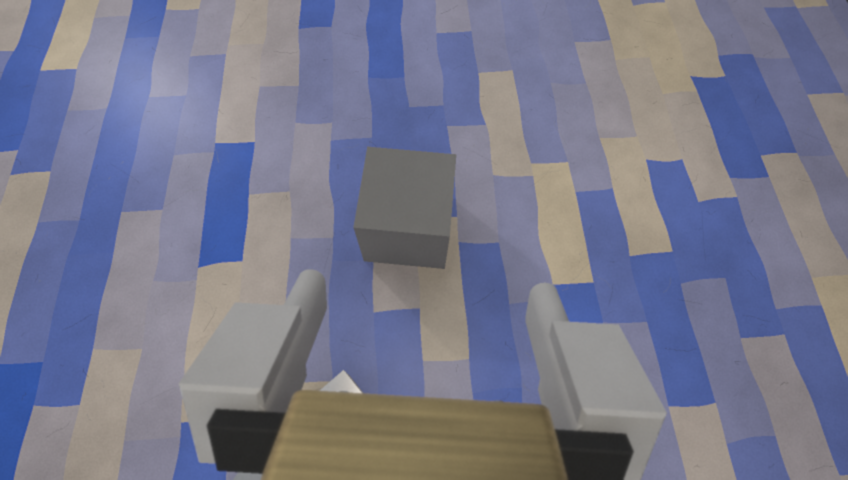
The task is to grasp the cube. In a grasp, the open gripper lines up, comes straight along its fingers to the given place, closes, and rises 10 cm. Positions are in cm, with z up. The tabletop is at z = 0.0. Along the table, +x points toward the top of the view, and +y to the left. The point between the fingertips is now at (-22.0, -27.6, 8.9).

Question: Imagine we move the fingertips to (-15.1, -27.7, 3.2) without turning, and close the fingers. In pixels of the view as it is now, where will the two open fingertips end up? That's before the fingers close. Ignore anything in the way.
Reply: (358, 201) and (495, 209)

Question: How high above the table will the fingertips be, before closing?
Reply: 3.2 cm

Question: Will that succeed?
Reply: Yes
